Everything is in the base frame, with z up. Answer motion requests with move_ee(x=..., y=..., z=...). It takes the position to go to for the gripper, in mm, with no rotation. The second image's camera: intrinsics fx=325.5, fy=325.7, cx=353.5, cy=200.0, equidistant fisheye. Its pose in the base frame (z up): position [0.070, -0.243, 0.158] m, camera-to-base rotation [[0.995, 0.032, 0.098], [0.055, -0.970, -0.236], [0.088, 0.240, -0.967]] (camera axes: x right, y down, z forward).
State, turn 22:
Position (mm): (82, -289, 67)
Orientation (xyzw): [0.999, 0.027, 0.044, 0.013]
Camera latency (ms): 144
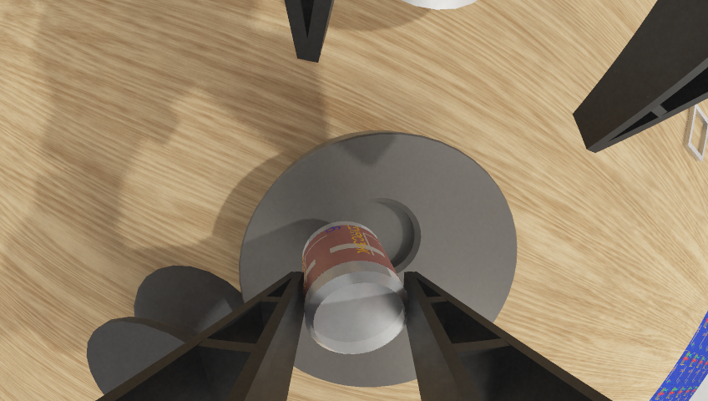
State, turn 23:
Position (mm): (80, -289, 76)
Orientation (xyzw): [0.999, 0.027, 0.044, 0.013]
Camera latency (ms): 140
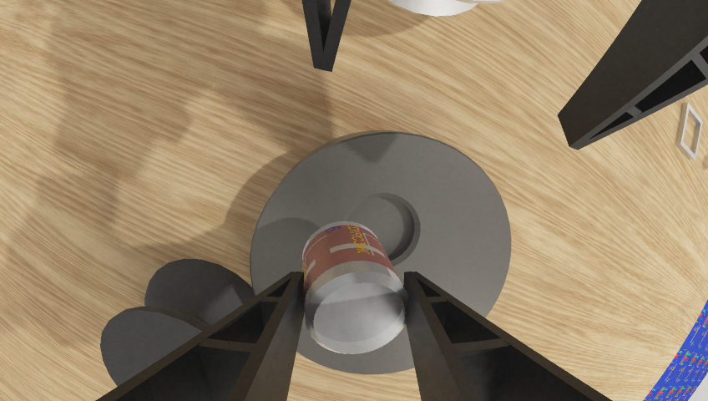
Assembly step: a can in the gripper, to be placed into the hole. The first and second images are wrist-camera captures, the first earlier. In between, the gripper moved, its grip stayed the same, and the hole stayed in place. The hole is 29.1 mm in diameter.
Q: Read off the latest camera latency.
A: 140 ms

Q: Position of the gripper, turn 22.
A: (82, -289, 67)

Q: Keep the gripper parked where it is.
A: move_ee(x=80, y=-289, z=76)
